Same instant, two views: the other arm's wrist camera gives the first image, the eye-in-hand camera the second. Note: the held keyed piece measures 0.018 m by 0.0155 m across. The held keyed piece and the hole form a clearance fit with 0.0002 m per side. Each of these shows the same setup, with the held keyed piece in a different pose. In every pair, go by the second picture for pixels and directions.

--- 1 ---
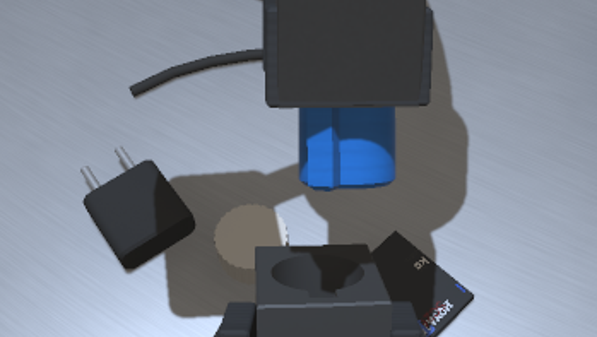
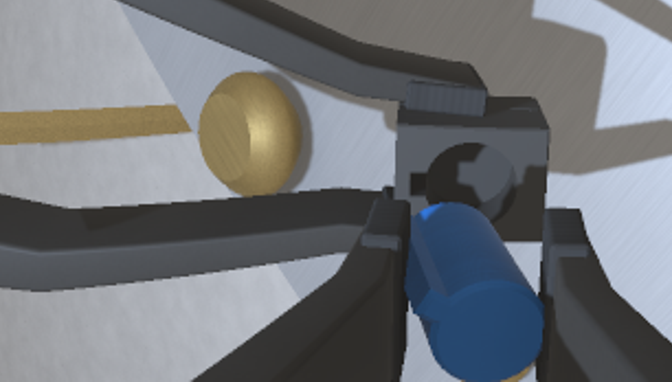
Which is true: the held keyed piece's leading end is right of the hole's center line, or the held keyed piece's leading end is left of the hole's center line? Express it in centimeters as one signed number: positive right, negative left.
-0.48
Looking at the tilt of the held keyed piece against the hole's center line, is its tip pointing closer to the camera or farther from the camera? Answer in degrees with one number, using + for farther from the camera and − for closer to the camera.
-1

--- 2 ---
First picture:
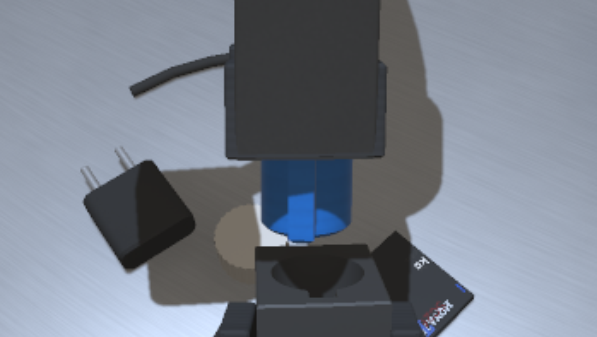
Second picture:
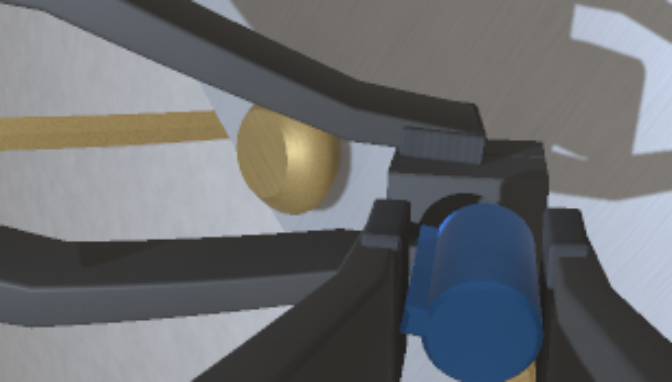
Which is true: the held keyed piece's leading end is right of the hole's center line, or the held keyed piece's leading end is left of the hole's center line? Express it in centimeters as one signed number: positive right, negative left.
0.31
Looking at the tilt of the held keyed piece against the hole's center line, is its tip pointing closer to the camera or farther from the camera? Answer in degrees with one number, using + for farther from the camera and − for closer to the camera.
0
